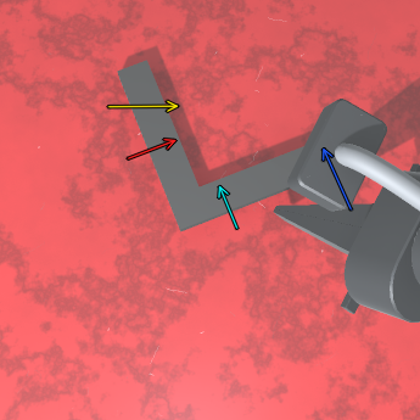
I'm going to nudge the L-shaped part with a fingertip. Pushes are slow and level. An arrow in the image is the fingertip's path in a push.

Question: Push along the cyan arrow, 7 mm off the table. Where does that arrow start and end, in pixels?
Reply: From (237, 228) to (219, 186)

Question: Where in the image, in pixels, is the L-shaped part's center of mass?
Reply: (207, 159)

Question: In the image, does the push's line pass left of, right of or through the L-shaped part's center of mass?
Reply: Through it

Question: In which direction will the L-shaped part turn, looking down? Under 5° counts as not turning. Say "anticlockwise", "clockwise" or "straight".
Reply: straight
